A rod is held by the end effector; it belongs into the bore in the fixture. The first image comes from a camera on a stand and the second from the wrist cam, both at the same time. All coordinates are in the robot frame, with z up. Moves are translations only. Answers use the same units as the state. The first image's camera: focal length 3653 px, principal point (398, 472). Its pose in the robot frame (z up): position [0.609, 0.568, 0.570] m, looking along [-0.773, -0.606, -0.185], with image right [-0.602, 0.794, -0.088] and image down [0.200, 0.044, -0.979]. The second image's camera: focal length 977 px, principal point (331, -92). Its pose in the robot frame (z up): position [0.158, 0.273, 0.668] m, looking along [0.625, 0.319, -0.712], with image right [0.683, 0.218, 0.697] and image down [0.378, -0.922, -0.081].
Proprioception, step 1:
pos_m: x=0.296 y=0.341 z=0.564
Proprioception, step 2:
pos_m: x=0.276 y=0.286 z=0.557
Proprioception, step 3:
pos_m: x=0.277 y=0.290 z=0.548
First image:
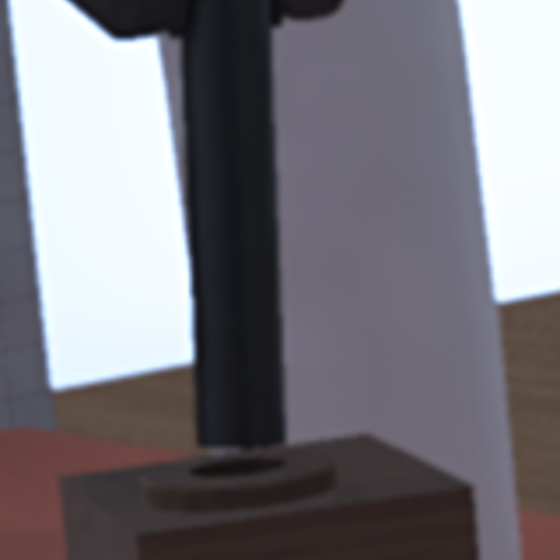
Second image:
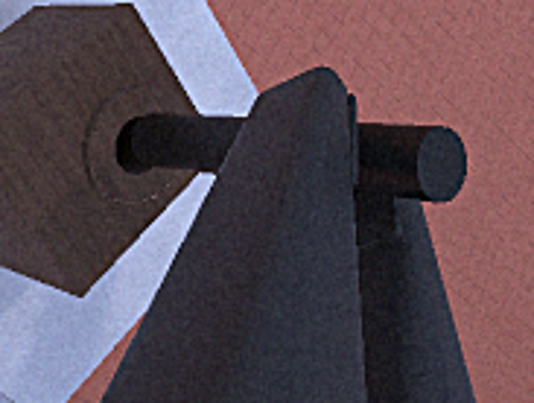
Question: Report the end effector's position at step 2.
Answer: x=0.276 y=0.286 z=0.557
